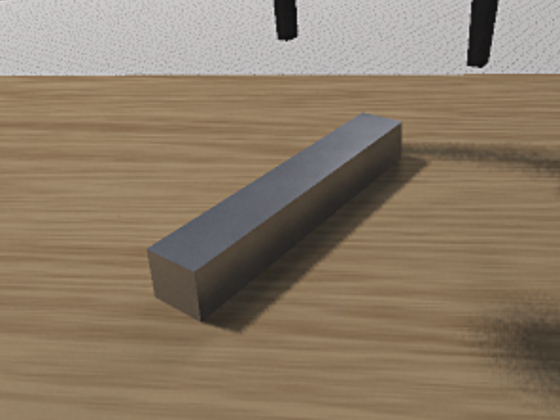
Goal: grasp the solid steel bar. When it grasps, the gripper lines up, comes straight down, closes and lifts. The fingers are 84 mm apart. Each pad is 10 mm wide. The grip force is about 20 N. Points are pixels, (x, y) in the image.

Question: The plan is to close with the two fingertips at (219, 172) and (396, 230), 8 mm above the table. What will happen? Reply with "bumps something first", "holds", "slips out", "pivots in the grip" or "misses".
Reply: holds
